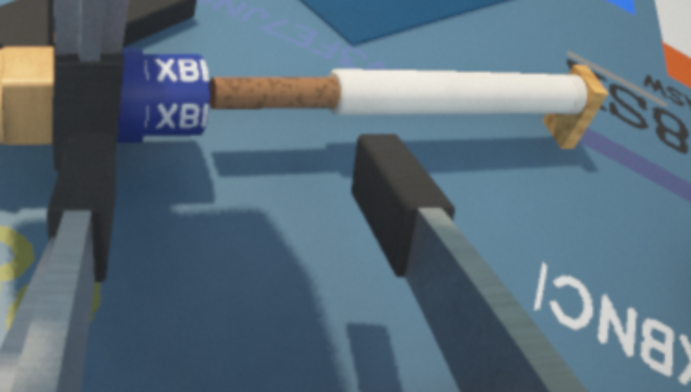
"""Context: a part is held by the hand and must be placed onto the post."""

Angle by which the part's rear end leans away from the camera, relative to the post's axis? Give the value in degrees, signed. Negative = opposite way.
1

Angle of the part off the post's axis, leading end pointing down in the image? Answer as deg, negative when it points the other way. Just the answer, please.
1
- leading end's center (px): (200, 95)
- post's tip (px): (212, 93)
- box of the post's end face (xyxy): [208, 76, 216, 109]
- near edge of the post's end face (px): (216, 93)
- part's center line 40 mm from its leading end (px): (35, 96)
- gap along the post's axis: 3.5 mm
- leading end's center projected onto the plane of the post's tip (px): (214, 95)
